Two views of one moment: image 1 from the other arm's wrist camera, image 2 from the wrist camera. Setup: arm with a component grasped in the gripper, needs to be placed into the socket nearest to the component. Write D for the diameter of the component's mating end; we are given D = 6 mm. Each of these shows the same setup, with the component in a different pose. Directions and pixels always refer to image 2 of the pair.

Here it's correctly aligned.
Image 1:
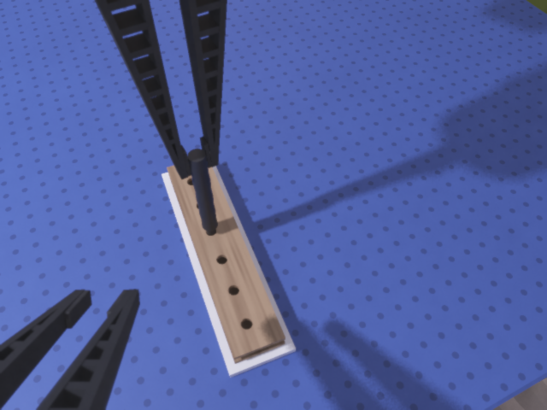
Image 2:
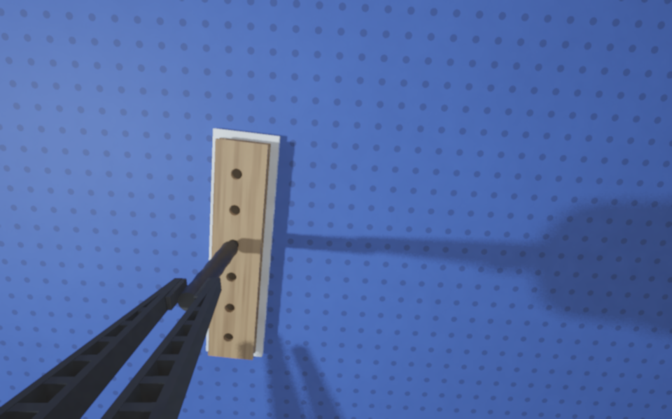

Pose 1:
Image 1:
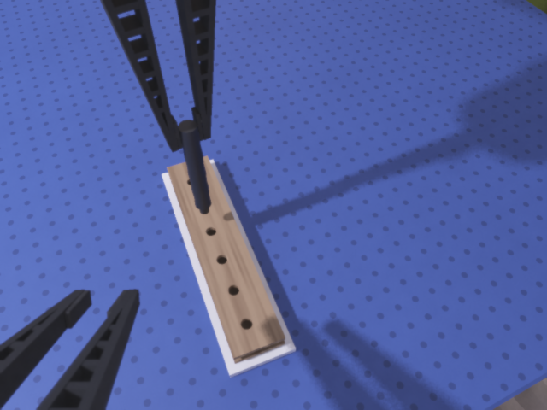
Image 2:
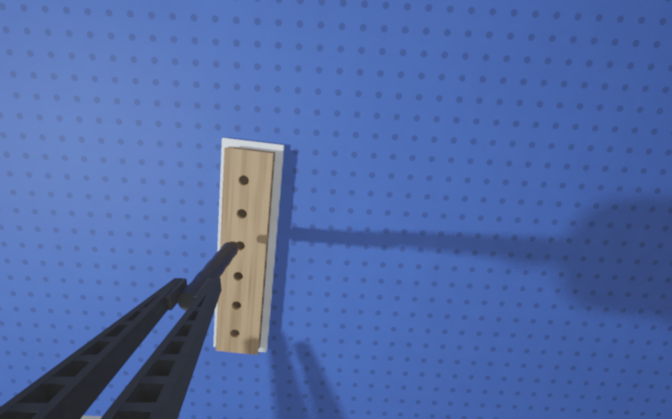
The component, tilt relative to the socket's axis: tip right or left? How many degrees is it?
0°

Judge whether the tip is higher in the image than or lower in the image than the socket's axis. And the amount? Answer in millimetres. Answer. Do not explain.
higher, 5.8 mm

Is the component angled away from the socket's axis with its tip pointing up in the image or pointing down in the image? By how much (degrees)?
0°

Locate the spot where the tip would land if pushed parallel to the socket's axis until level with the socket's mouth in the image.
(239, 237)

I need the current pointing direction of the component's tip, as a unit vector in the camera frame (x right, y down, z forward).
[0.01, -0.26, 0.97]

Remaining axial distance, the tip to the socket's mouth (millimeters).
15.2 mm
